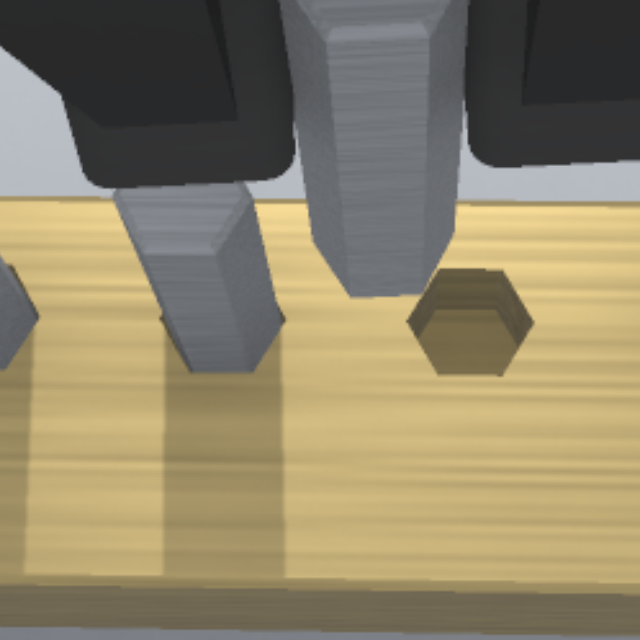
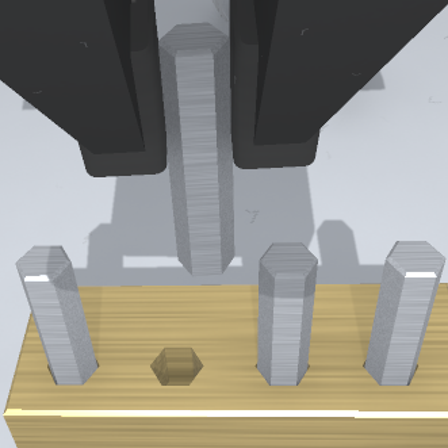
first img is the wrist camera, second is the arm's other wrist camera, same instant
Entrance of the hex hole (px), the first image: [470, 321]
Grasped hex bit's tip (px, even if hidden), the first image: [383, 240]
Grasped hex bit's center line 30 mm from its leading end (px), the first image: [375, 20]
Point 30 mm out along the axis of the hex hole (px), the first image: [488, 172]
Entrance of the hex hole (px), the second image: [176, 365]
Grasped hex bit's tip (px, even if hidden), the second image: [206, 260]
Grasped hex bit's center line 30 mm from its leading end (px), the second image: [195, 84]
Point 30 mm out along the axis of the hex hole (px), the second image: [161, 239]
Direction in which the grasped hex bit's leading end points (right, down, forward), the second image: [0.06, 0.71, 0.70]
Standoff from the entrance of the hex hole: 23.6 mm
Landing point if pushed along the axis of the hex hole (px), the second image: [212, 356]
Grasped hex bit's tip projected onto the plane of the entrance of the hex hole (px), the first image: [387, 347]
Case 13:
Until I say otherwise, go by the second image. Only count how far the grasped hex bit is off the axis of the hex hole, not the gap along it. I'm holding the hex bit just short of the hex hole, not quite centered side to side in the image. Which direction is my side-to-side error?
Rightward.
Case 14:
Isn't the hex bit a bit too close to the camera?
No
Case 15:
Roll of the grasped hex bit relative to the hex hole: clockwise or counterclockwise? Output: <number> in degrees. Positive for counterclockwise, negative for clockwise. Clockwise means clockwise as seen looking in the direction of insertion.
+4
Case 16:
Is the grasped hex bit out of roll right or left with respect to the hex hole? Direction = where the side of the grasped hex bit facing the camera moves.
Right
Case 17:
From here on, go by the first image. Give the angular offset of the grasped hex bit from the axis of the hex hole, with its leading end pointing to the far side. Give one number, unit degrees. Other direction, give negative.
0
